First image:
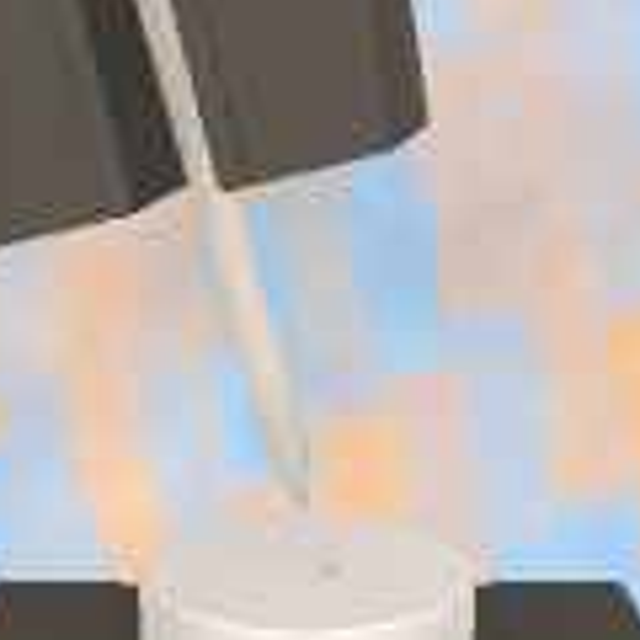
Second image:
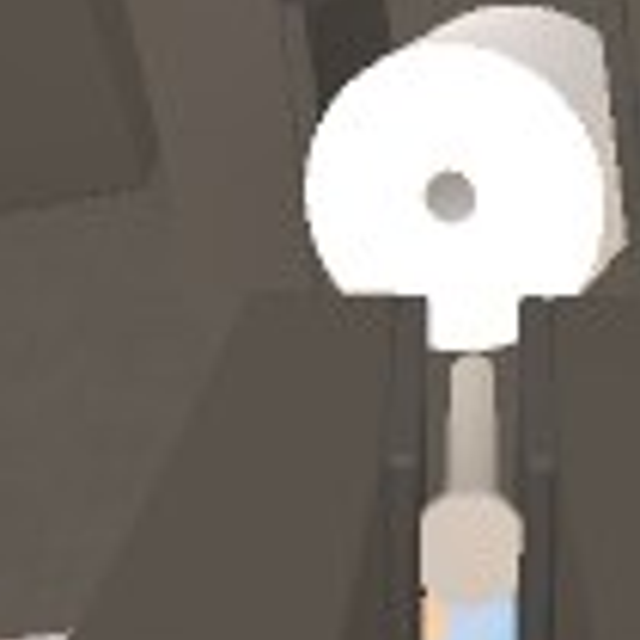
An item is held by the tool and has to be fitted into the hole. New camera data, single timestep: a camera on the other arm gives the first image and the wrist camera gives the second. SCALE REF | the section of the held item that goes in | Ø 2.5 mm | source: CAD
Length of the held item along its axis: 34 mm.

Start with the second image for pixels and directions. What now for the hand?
Swing the item's back end 15 deg left, pivoting on its tip. Shift the item 1.4 mm left and 9.5 mm toward the top of the picture. Then push it straight in.
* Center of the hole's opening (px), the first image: (308, 569)
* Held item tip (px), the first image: (304, 506)
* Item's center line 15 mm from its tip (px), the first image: (235, 264)
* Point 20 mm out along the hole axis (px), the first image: (308, 212)
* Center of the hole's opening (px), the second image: (450, 197)
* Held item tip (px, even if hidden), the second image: (473, 357)
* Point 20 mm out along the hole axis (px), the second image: (345, 279)
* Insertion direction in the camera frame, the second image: [0.27, -0.18, 0.95]
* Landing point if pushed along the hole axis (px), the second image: (474, 356)
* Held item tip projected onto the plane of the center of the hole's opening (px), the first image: (304, 510)
